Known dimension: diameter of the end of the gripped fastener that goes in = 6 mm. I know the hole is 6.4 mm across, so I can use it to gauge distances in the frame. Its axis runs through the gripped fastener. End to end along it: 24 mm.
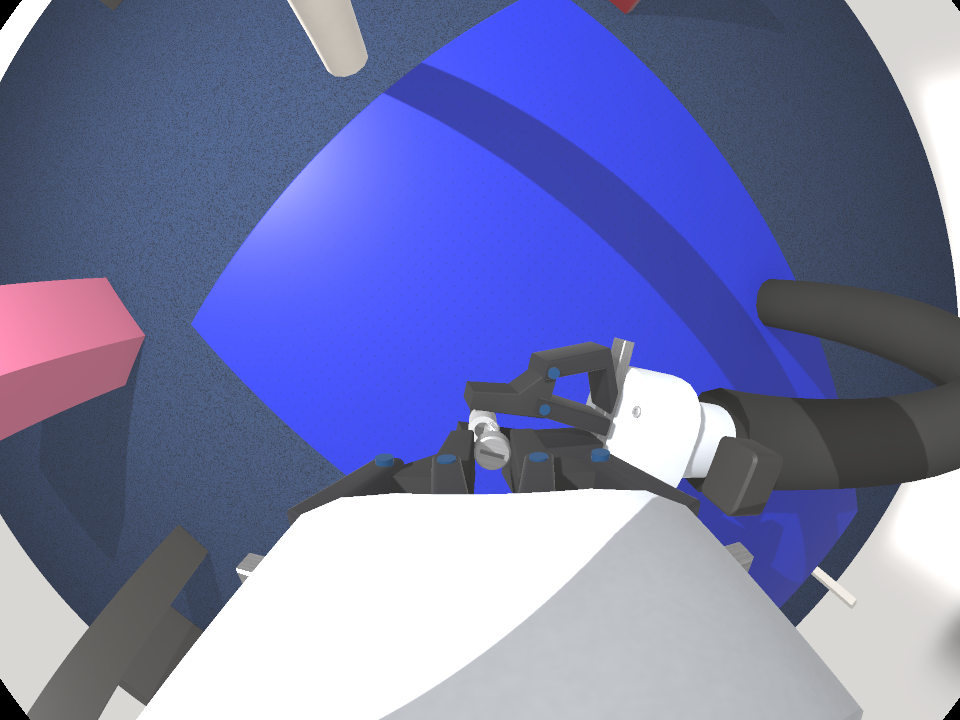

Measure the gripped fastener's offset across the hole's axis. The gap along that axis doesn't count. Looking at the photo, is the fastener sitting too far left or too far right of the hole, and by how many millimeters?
Too far right, 3.3 mm

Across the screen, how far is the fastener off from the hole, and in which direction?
3.3 mm to the right

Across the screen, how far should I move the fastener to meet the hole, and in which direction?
3.3 mm to the left

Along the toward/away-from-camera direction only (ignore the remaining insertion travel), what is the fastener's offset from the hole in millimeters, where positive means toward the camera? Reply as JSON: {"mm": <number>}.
{"mm": 1.1}
